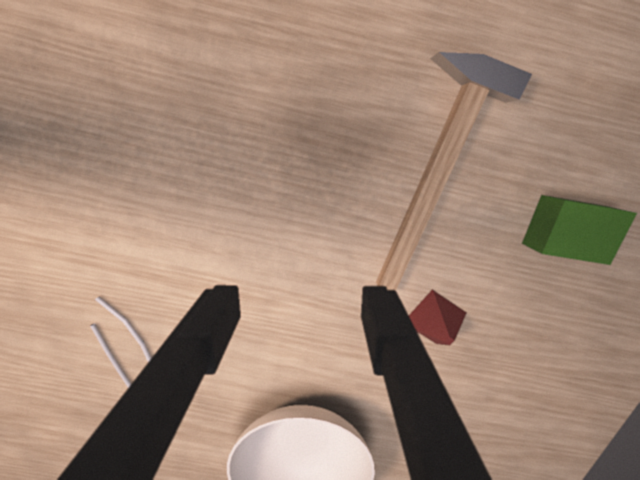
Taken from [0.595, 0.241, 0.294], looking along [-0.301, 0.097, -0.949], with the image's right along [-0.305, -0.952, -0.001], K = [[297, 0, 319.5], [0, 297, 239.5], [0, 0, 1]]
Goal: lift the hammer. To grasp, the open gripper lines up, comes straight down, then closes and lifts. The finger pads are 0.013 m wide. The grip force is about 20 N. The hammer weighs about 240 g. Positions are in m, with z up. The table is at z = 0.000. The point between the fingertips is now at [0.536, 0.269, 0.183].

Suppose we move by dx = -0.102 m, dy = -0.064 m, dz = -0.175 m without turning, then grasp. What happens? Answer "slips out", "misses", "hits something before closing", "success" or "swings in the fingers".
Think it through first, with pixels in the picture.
Open fingertips: [375, 281] and [422, 281]
Their height above the table: 0.008 m
Way in: clear.
The fingers overlap it by 0.008 m from their tips.
Width at the pads: 0.022 m
Once gripped, the pads press on it about 10° from head-on.
Weight: about 240 g
Center of mass: [475, 96], 0.189 m horizontally from the middle of where it's gripped
That's more twist than the pads can resist.
Answer: swings in the fingers

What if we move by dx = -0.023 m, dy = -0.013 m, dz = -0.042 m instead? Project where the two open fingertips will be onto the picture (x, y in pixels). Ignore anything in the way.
[294, 291] and [383, 291]

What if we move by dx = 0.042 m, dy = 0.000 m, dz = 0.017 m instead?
[177, 219] and [333, 220]

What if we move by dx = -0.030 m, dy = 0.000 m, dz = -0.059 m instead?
[282, 294] and [361, 294]

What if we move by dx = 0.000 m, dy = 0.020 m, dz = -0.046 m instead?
[228, 269] and [317, 270]

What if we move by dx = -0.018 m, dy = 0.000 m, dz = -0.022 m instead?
[265, 310] and [365, 310]

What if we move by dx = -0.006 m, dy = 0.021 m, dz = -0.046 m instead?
[230, 279] and [318, 279]

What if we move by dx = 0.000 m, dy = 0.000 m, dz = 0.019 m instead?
[227, 327] and [367, 328]

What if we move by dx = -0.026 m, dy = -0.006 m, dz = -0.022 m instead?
[282, 318] and [380, 319]
